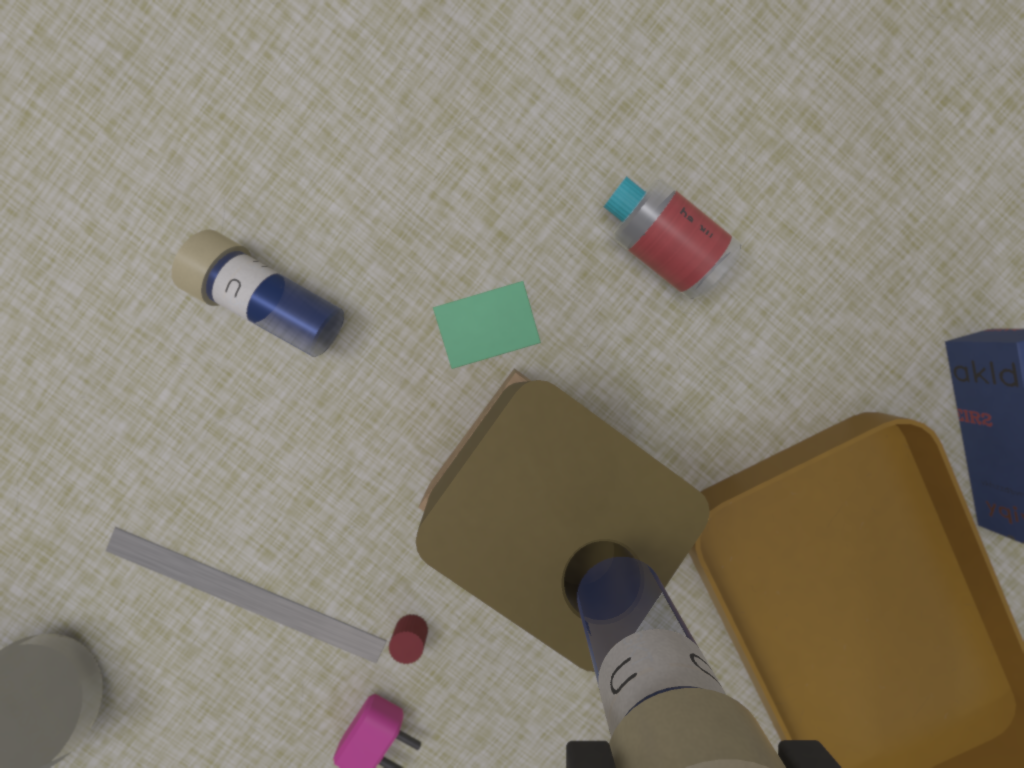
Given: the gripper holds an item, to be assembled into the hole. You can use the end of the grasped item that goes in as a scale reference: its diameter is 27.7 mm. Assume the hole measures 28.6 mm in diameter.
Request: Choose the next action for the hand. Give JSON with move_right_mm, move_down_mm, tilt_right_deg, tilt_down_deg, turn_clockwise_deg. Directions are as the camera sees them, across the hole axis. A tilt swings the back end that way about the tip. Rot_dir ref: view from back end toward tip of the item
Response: {"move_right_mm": -0.1, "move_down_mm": 2.7, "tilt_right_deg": 5, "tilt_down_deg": -10, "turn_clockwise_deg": 0}
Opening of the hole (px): (603, 581)
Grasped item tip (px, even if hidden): (619, 594)
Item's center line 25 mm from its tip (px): (641, 650)
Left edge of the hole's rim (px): (564, 583)
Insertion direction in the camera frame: [-0.10, 0.01, 0.99]
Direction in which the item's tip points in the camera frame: [-0.02, -0.16, 0.99]
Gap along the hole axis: 17 mm
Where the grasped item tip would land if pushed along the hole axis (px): (603, 574)
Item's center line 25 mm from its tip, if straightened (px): (649, 635)
